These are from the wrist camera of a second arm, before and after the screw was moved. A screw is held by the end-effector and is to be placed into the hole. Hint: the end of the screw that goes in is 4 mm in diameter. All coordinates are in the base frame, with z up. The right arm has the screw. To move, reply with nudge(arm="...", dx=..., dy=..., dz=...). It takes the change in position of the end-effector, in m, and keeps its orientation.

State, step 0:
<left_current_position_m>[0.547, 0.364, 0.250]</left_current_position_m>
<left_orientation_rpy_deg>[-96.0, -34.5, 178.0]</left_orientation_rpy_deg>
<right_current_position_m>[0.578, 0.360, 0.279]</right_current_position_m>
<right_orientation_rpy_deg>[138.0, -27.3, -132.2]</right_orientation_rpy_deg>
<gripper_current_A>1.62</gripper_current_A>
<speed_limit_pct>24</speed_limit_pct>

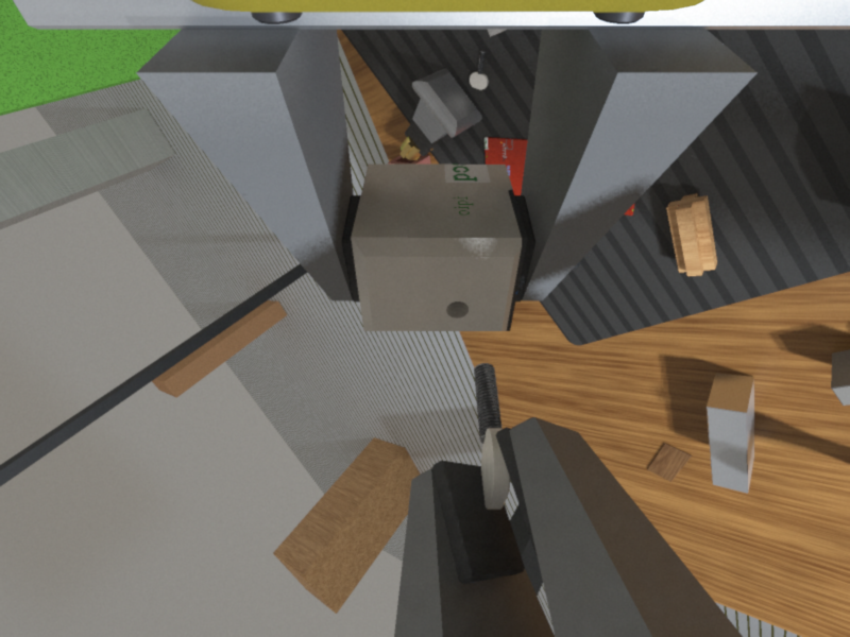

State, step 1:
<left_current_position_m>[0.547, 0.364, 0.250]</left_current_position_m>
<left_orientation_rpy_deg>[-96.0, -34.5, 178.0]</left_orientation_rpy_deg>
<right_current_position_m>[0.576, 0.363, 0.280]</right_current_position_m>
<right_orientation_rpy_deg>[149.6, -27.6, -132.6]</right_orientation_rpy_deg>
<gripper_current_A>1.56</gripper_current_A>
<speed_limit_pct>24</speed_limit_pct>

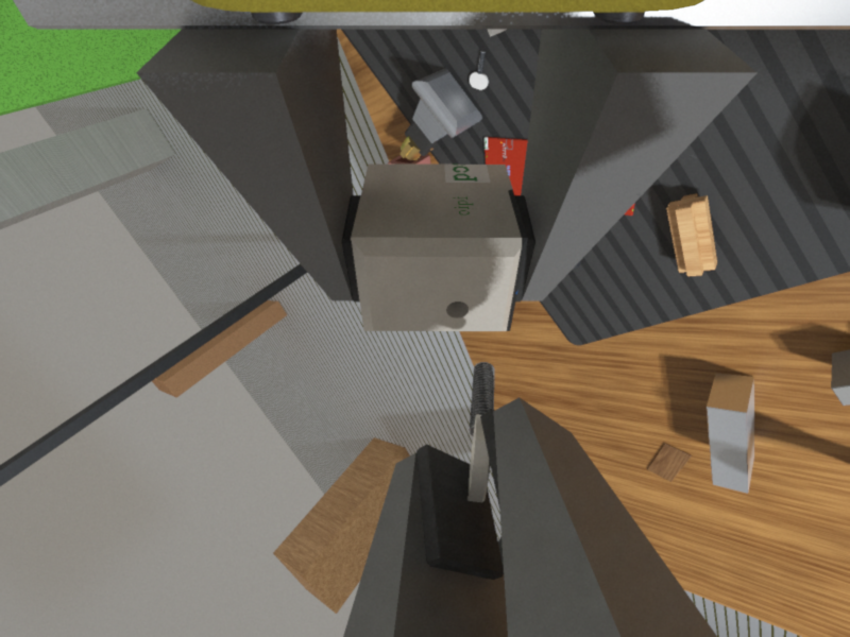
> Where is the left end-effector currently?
[0.547, 0.364, 0.250]
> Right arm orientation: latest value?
[149.6, -27.6, -132.6]
